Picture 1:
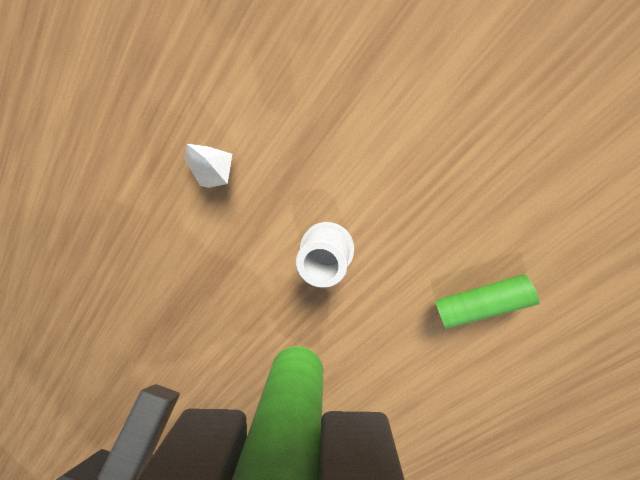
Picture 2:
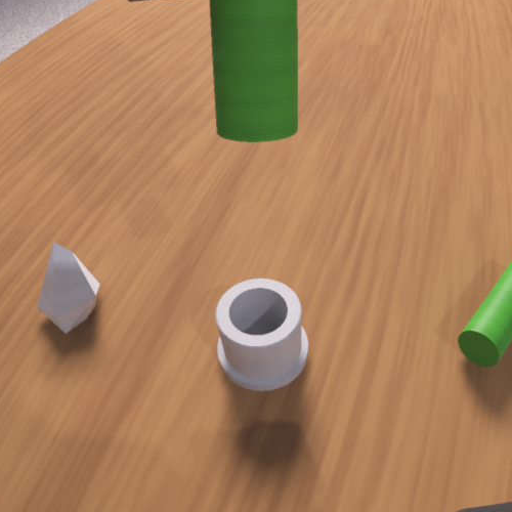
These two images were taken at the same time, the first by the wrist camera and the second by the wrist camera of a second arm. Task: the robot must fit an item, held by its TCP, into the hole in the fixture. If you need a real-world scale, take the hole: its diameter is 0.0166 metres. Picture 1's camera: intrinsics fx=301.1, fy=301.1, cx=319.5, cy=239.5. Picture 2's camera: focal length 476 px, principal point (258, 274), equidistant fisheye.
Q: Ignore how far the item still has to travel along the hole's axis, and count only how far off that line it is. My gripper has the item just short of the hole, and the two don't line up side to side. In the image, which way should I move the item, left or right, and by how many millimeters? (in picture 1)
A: Left, 4 mm

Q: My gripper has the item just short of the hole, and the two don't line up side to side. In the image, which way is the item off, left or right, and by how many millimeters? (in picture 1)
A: Right, 4 mm

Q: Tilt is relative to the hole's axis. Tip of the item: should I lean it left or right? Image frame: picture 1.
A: Right.

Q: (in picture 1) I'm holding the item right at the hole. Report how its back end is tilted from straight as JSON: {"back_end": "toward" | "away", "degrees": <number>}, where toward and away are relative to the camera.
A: {"back_end": "toward", "degrees": 15.4}

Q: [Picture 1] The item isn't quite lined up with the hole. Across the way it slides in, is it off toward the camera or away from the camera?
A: away

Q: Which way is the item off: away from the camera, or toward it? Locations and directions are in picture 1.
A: away

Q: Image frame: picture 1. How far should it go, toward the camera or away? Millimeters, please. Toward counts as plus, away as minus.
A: +3 mm
